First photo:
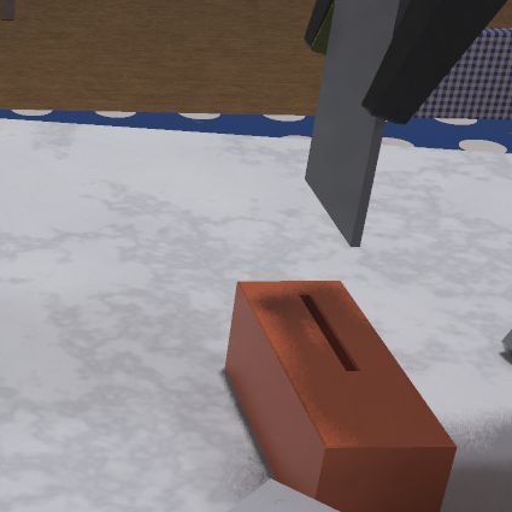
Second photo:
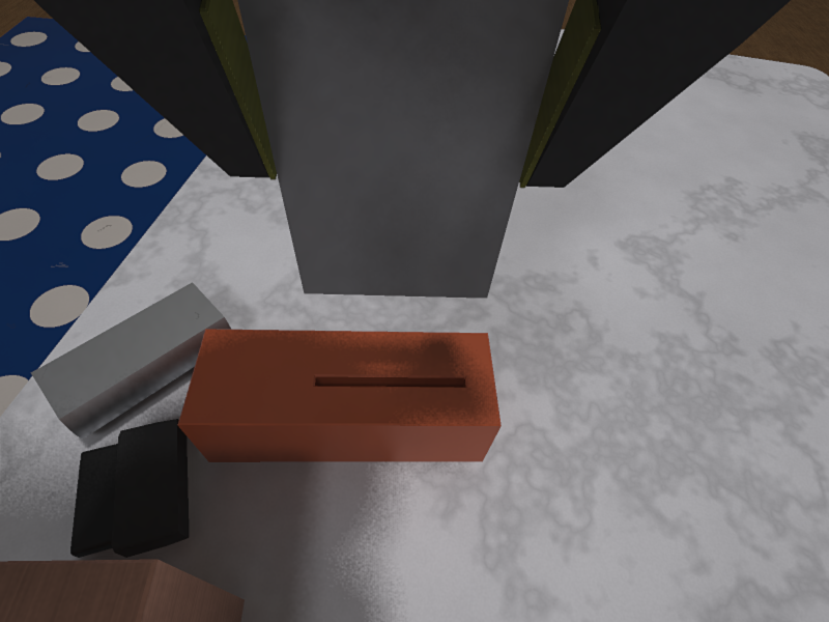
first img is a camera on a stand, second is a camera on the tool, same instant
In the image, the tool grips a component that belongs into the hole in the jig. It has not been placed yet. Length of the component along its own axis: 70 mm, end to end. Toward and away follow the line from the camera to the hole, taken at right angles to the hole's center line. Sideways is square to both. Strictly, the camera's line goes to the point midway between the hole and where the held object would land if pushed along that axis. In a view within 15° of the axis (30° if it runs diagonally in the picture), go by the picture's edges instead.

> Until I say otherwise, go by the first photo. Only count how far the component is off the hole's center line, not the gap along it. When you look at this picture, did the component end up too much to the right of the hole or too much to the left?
left
